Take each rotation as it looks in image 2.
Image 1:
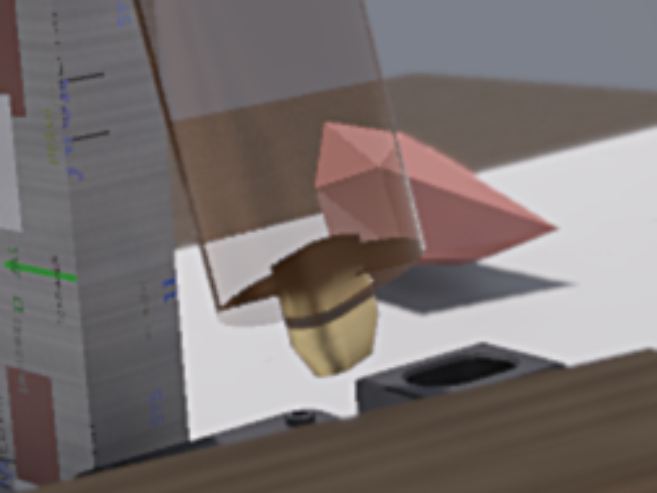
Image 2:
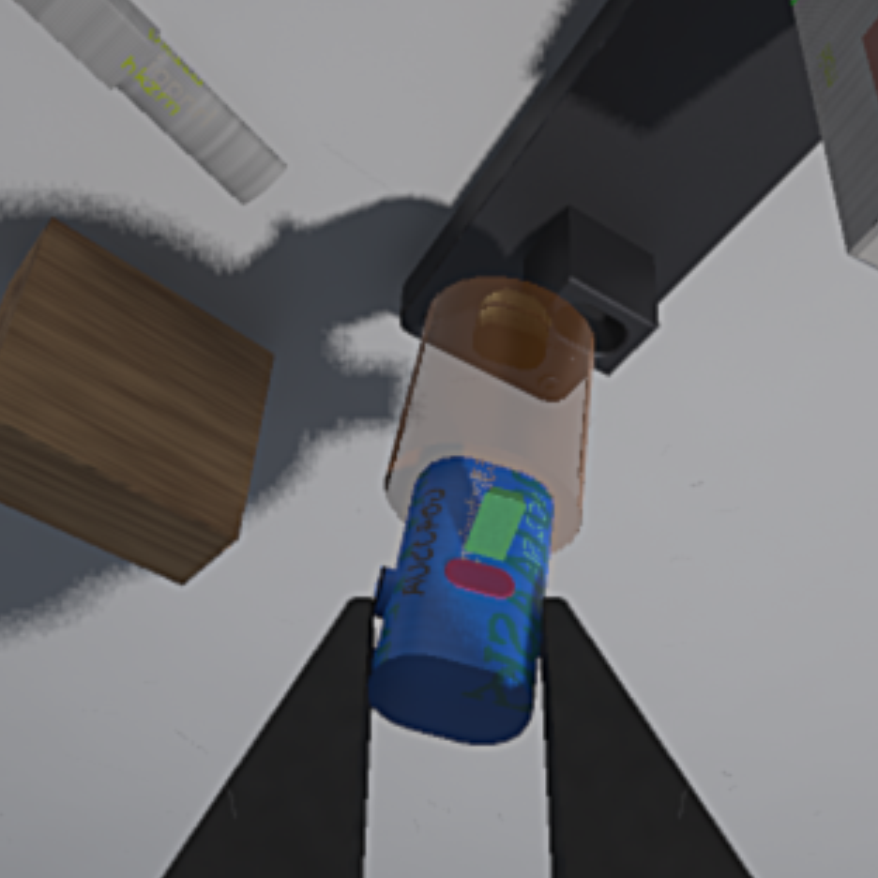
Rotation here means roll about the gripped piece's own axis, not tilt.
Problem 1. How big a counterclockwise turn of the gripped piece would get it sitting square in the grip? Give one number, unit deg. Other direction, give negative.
15
